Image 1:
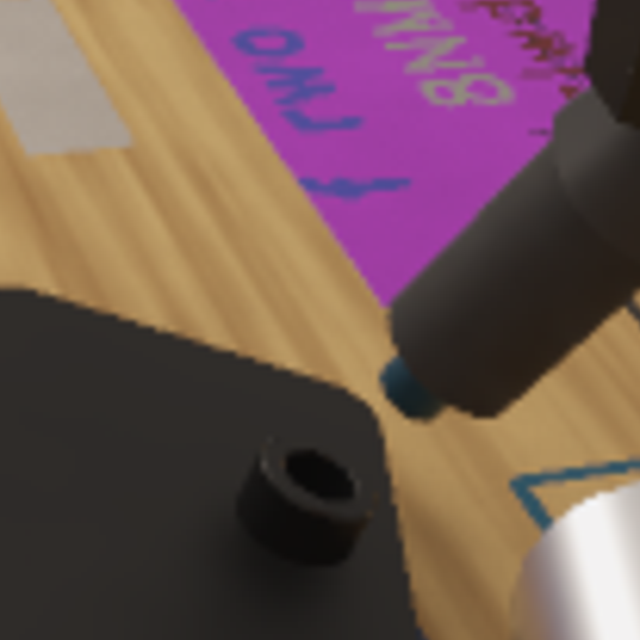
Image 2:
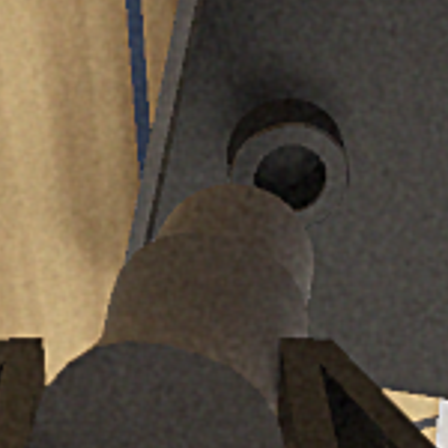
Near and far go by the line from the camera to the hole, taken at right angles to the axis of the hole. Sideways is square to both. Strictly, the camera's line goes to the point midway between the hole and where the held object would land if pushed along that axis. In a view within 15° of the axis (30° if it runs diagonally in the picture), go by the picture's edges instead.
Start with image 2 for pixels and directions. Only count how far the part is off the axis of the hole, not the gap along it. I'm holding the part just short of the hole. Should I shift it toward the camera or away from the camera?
I should shift it toward the camera.

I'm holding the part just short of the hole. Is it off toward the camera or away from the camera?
It's off away from the camera.

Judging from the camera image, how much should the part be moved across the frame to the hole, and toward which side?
7 mm toward the right

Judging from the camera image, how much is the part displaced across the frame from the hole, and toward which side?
7 mm toward the left

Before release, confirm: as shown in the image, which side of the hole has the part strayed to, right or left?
Left

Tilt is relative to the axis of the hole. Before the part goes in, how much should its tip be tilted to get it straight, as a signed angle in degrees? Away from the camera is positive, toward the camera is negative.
-14°

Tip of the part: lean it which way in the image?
Left

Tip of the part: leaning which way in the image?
Right

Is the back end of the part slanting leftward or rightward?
It slants leftward.
